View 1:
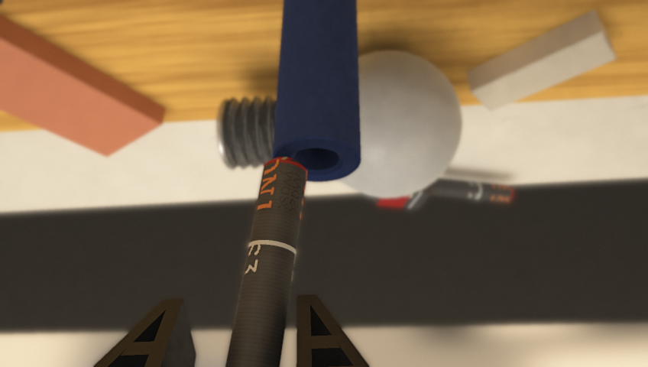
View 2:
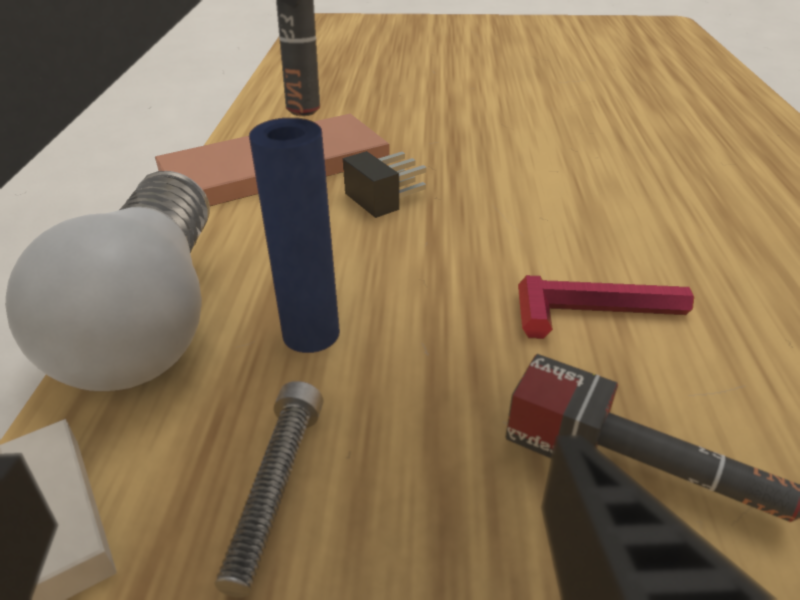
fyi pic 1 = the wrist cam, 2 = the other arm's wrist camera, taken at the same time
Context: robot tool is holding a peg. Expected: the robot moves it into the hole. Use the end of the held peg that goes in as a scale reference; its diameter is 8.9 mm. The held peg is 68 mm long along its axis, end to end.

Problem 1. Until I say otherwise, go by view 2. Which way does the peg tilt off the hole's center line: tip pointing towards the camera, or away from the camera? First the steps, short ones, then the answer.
Tip at (303, 112)
20 mm back along its center line: (297, 30)
If it were straight, that would be at (294, 32)
The difference has a component of 2.2 px away from the camera
At about 1.19 px/mm, that's 2.2 / 1.19 = 1.8 mm
Its tail end leans asin(1.8 / 20) = 5° that way, so its tip points towards the camera
=> Towards
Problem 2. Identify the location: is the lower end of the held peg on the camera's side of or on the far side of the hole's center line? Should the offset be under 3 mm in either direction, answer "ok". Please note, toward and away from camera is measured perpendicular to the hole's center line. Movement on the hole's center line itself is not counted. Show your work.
View 2: tip at (303, 112), hole at (285, 131)
View 1: tip at (286, 164), hole at (316, 162)
Let g be the gap along the axis, d the offset away from view 2's camera, and s the offset to the right in view 2
s ≈ 5.1 mm
In view 2 it looks 4.2 mm out along the axis: 0.92 g + 0.39 d - 0.01 s = 4.2
In view 1 it looks -6.0 mm across the axis (right is positive): -0.93 d - 0.36 s = -6.0
Solving: g = 2.7 mm, d = 4.5 mm
=> Far side
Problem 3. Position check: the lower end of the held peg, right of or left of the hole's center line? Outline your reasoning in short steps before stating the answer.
Tip at (303, 112), hole at (285, 131)
Gap along the axis ≈ 2.6 mm
Pushed straight in, it lands at (304, 122)
Its miss has a component of 20.0 px right
Scale that way ≈ 3.9 px/mm
Offset = 20.0 / 3.9 = 5.1 mm
=> Right
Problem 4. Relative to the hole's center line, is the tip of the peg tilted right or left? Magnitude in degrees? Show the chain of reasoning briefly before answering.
Tip at (303, 112)
20 mm back along its center line: (297, 30)
If it were straight, that would be at (294, 32)
The difference has a component of 2.6 px right
At about 4.19 px/mm, that's 2.6 / 4.19 = 0.6 mm
Its tail end leans asin(0.6 / 20) = 2° that way, so its tip points left
=> Left, 2 deg
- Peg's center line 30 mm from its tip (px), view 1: (261, 314)
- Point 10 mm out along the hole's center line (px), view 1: (315, 205)
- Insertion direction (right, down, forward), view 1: [0.01, -0.88, 0.47]
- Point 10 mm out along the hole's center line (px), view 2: (280, 92)
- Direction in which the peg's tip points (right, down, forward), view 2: [-0.01, 0.84, 0.55]
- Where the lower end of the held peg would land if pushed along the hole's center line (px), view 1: (287, 153)
